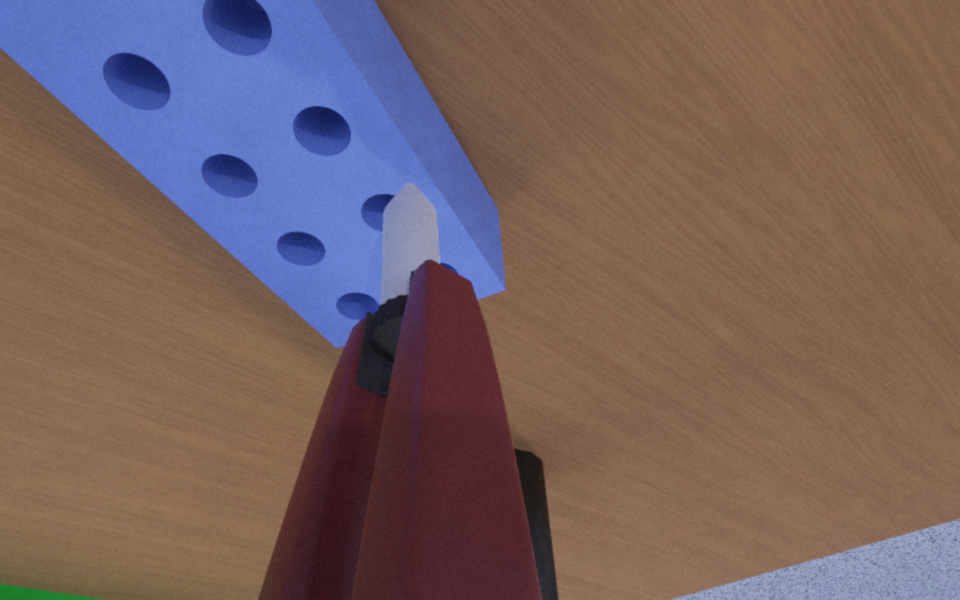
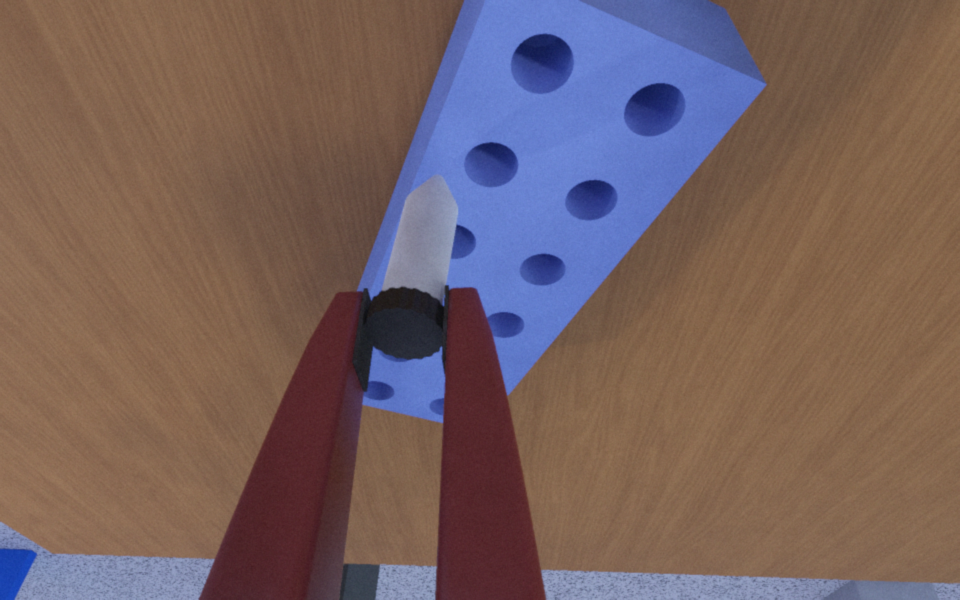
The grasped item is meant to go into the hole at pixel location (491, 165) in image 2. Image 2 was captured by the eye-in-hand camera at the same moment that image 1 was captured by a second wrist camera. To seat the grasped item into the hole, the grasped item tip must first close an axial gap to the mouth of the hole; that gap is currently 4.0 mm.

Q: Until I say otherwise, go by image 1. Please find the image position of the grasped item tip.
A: (409, 187)
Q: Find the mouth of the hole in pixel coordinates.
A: (386, 213)
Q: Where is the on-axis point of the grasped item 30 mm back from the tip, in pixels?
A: (411, 255)
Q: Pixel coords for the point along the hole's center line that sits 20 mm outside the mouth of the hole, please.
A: (382, 257)
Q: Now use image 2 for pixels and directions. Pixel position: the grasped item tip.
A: (437, 179)
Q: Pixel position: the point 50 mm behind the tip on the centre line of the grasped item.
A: (410, 304)
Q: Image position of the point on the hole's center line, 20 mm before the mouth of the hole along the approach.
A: (489, 209)
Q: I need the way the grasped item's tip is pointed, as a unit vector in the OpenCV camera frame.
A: [0.09, -0.74, 0.67]
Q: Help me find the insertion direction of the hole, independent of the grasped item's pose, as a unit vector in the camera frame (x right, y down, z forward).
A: [0.04, -0.76, 0.65]
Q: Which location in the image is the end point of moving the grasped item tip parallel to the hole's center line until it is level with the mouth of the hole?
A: (438, 171)
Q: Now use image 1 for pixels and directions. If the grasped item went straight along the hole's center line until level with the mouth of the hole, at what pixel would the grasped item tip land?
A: (410, 179)
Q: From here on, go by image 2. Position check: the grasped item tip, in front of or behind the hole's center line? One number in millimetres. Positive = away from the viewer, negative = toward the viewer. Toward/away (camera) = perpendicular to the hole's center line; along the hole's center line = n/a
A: +3.7
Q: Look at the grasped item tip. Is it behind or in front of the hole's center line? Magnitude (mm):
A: behind, 3.7 mm
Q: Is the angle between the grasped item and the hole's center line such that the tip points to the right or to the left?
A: right
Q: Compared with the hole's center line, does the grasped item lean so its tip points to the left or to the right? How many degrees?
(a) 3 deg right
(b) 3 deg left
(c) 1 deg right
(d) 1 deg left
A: a
